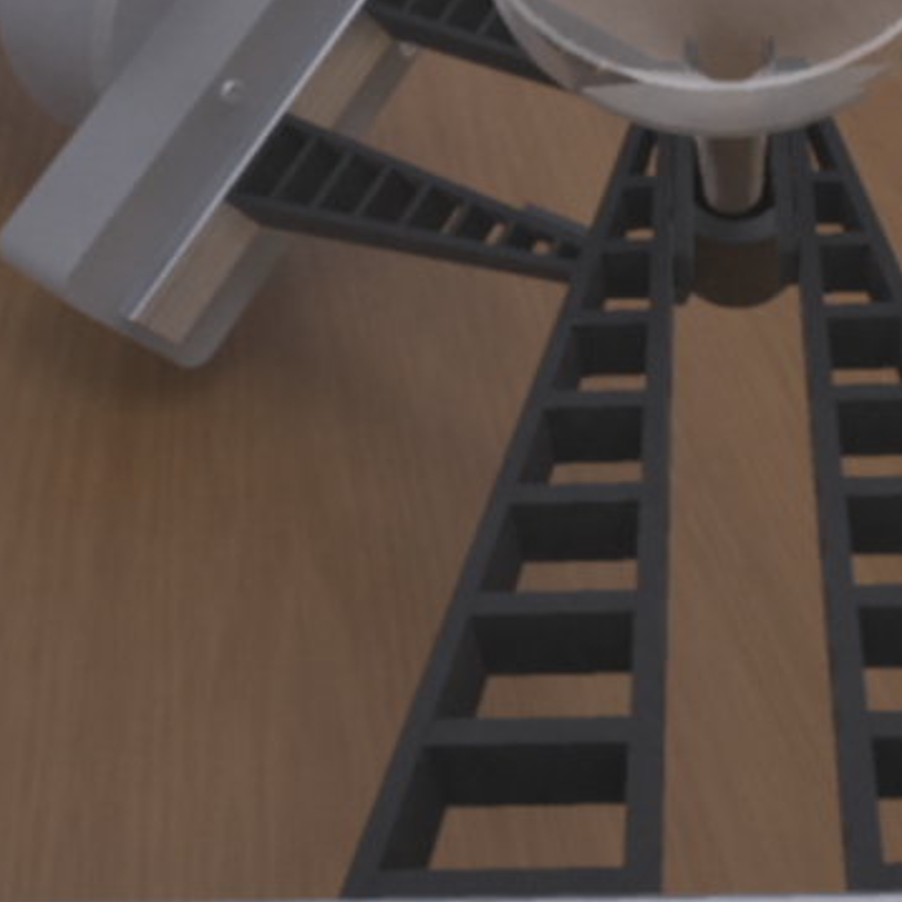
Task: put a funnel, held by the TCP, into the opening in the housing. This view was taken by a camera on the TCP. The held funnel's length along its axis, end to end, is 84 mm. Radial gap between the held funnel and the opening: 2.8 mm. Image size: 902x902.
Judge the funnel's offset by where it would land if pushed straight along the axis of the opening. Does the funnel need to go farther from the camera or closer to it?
Farther from the camera, by 3 mm.
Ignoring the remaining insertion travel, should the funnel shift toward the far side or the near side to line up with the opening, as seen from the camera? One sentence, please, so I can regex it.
It should shift toward the far side.
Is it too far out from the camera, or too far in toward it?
Too far in toward the camera, 3 mm.
